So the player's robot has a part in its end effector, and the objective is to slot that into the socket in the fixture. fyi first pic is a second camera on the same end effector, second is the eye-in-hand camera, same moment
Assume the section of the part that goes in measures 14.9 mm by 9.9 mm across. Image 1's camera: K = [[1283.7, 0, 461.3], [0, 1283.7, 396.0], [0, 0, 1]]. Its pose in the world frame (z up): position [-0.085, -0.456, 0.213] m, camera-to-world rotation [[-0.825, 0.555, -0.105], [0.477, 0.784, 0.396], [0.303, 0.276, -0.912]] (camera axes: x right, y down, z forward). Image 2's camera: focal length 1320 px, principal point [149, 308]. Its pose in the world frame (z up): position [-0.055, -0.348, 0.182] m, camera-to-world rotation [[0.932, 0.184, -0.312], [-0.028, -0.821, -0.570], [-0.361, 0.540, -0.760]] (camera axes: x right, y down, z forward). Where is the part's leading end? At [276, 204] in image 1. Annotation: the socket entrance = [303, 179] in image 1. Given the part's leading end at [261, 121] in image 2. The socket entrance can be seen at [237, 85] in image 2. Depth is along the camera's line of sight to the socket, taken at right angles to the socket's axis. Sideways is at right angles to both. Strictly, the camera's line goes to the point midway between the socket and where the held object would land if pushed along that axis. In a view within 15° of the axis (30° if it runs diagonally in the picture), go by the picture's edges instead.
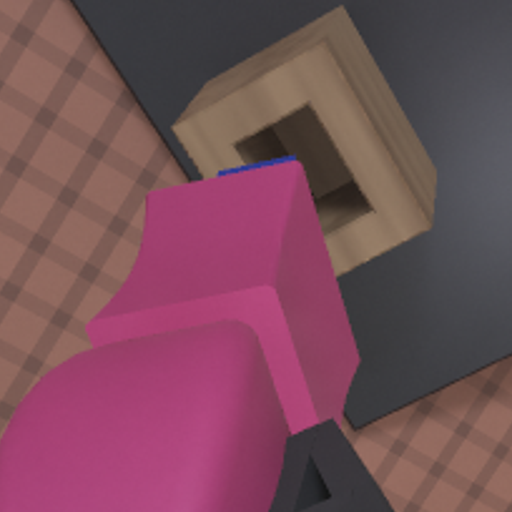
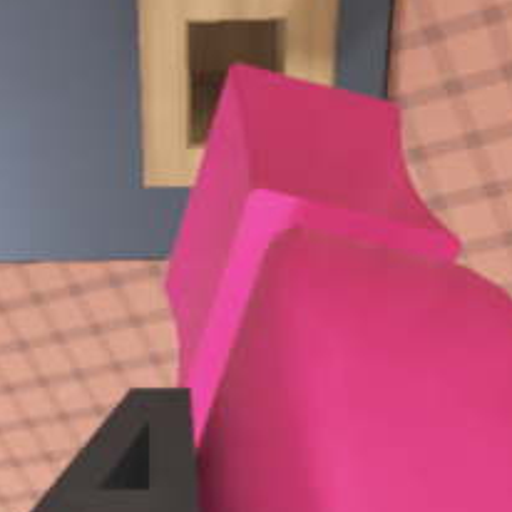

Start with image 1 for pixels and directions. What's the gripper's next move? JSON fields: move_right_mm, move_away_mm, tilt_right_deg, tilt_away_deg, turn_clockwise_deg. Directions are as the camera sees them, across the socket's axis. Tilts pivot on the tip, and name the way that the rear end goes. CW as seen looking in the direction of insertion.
{"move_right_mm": 2.1, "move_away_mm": -1.5, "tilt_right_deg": -4, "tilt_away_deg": -4, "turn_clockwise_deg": -16}

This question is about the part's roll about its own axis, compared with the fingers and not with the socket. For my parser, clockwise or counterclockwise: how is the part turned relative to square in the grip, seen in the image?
clockwise

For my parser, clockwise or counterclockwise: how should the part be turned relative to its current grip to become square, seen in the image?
counterclockwise

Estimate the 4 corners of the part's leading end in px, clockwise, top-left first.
[236, 171], [291, 159], [314, 235], [261, 246]

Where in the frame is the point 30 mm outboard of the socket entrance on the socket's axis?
[272, 258]

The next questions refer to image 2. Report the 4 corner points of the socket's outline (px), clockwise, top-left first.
[188, 22], [287, 20], [283, 144], [190, 146]

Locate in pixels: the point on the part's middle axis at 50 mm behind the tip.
[304, 333]

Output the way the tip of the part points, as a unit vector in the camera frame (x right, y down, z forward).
[0.00, -0.49, 0.87]

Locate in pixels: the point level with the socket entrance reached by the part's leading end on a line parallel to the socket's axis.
[257, 90]

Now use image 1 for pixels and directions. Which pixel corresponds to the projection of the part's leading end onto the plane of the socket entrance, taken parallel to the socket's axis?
[285, 183]
